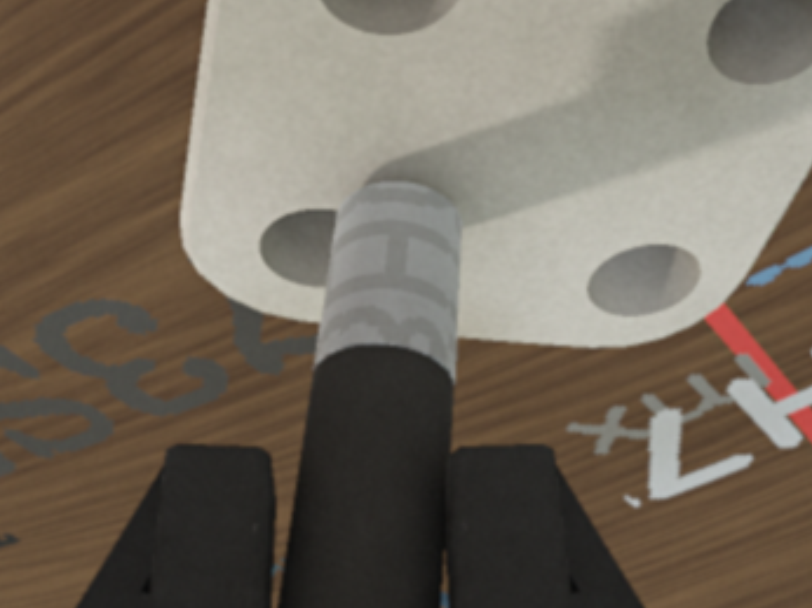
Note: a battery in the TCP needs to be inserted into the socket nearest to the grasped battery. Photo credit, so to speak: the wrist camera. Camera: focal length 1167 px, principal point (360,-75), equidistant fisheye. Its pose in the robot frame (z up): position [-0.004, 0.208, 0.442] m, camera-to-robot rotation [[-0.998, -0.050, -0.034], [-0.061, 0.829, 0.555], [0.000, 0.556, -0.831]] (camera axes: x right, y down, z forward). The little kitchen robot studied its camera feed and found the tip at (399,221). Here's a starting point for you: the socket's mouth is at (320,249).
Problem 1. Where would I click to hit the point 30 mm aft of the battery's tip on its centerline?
(366,544)
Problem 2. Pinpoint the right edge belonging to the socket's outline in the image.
(382,249)
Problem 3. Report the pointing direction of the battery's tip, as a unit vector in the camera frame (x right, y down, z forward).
[0.10, -0.55, 0.83]
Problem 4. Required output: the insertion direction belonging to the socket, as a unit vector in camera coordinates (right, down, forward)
[0.00, -0.56, 0.83]
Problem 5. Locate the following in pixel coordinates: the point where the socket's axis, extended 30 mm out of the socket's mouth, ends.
(311,557)
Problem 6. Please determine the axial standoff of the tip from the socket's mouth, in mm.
2.0 mm
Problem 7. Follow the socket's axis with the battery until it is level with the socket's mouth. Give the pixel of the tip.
(398,203)
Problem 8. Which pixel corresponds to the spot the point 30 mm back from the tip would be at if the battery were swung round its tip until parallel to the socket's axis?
(409,546)
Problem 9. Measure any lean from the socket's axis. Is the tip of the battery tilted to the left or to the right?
The tip is tilted to the right.
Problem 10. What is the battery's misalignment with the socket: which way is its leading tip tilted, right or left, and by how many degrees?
Right, 5 degrees
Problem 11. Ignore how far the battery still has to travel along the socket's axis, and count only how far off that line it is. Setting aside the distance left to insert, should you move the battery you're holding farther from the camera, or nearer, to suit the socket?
Farther
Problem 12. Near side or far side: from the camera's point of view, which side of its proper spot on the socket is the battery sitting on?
Near side
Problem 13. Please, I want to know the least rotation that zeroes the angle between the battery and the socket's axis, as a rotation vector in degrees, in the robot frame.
[0, -5, 0]
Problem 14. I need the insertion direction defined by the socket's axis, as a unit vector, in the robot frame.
[0.00, 0.00, -1.00]
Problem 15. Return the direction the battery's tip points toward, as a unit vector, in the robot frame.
[-0.10, 0.00, -1.00]
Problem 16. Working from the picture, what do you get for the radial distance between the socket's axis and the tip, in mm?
9.1 mm
